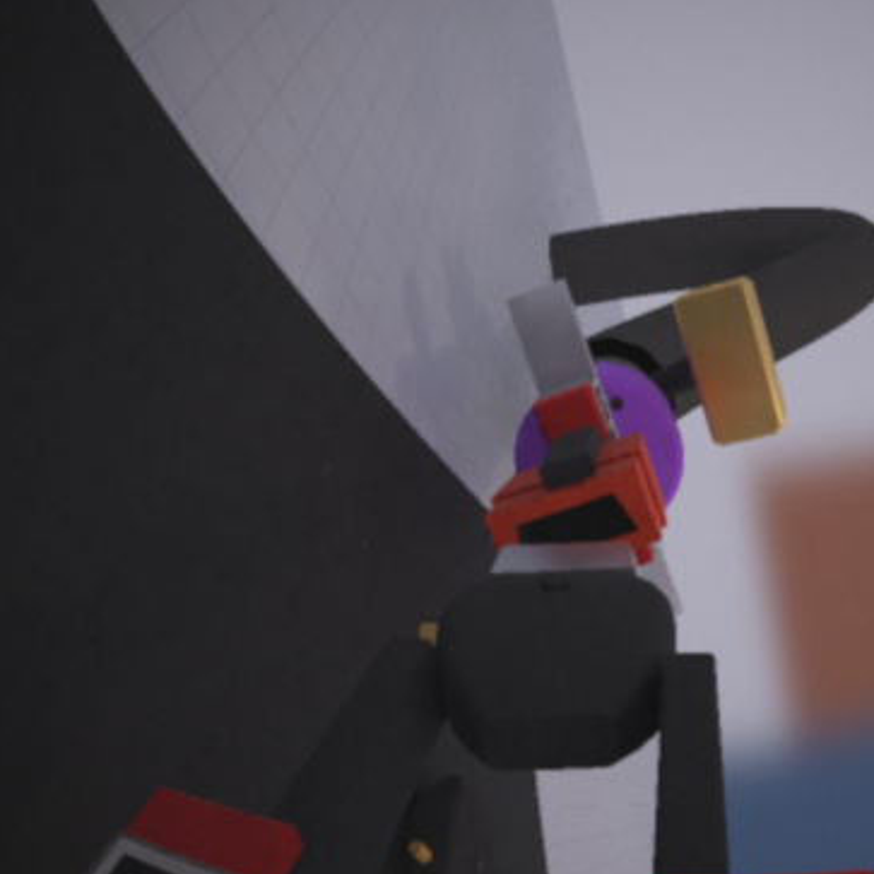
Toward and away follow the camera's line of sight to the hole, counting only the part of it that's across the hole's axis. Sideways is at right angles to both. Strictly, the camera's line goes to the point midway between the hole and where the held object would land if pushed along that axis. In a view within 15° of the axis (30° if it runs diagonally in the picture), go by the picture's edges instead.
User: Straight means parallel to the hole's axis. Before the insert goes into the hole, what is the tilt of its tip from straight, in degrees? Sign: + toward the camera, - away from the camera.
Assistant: -3°
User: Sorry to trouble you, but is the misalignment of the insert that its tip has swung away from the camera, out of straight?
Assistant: Yes
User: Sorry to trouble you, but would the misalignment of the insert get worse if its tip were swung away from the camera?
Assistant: Yes
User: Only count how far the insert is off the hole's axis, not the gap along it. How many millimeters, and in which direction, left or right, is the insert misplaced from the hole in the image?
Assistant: 1.9 mm, right
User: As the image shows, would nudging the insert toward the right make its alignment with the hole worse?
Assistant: Yes
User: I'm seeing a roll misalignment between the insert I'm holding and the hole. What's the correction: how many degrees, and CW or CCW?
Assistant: 17° CCW
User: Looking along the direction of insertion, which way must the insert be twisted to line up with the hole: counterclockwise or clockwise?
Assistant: counterclockwise
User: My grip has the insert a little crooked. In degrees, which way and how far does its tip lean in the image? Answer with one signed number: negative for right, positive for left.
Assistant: 3°
